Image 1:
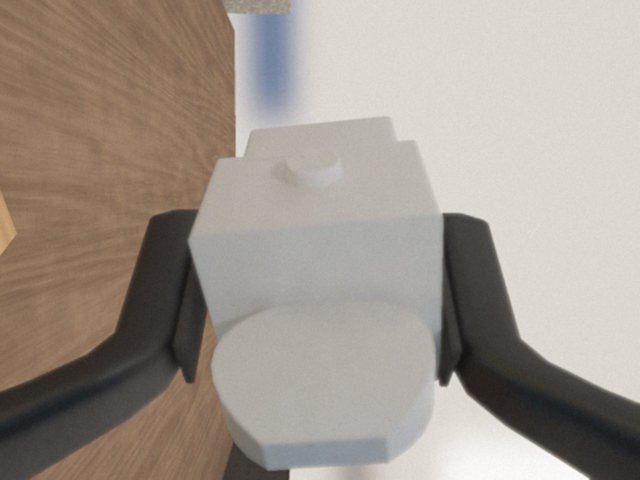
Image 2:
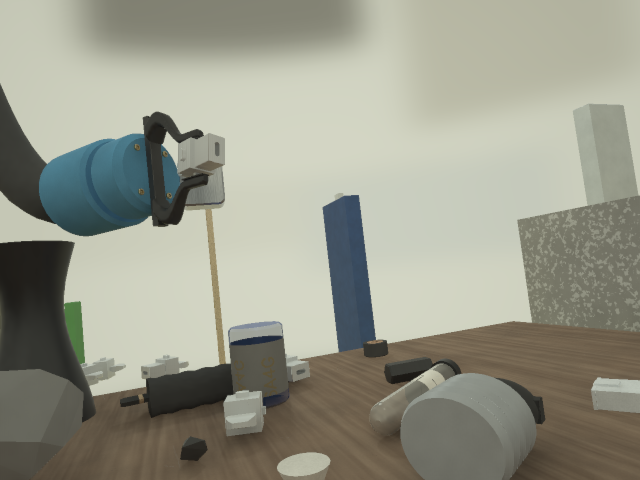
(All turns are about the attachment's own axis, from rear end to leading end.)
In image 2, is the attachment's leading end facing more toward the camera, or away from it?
toward

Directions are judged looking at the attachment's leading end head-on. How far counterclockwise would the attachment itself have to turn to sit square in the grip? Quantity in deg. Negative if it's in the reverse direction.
7

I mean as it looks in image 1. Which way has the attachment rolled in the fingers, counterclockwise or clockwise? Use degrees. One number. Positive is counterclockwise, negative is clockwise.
7
